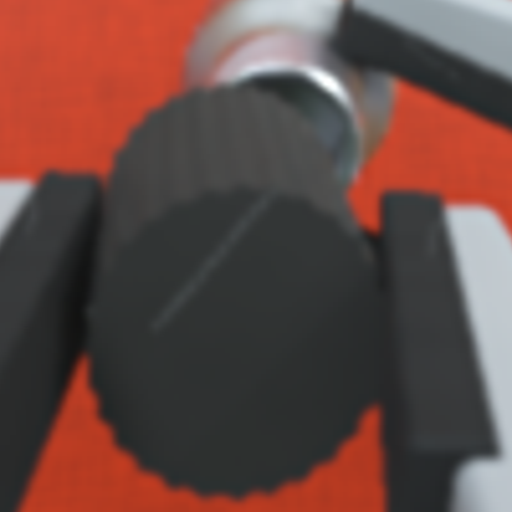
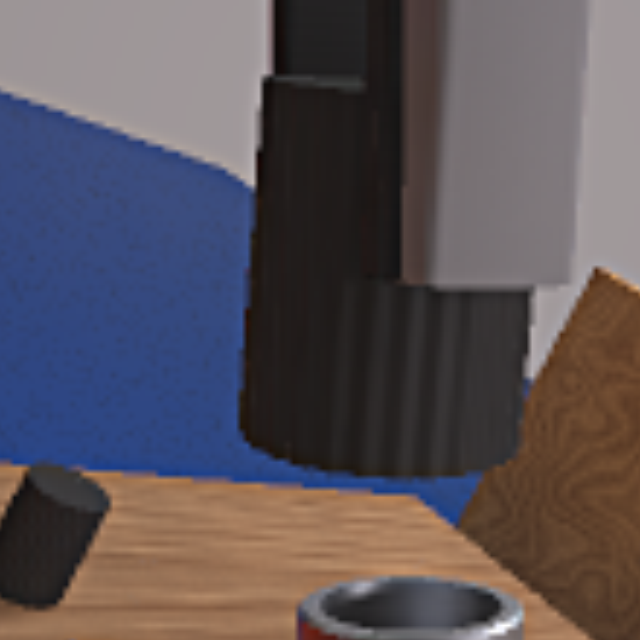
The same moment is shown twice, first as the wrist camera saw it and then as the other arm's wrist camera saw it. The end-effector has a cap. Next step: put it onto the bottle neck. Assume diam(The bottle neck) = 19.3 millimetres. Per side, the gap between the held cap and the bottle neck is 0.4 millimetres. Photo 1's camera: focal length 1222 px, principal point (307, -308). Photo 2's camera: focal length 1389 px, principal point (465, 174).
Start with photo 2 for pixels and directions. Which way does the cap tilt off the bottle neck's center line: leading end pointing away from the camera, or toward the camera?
Away
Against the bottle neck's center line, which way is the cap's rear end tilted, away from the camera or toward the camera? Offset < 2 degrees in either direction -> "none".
Toward
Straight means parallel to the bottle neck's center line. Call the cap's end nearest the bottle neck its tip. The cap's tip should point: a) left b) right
b
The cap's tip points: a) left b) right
a
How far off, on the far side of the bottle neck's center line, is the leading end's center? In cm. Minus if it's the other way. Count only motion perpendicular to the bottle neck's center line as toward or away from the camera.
0.5
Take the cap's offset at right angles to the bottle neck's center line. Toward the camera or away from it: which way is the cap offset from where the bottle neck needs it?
Away
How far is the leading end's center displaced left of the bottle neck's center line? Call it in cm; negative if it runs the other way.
0.3
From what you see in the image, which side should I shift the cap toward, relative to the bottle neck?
The right
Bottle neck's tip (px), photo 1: (279, 147)
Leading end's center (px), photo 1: (221, 201)
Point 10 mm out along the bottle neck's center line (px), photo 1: (275, 178)
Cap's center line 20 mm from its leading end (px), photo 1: (232, 284)
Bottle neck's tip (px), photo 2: (411, 604)
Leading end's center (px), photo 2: (379, 434)
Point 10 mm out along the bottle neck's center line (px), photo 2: (413, 486)
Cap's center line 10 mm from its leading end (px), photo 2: (388, 323)
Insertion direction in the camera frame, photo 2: [-0.02, 1.00, -0.03]
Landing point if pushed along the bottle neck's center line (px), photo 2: (376, 588)
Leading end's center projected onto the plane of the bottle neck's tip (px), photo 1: (231, 156)
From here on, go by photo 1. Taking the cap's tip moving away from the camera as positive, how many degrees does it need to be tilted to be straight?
-2°
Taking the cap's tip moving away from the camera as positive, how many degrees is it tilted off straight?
2°
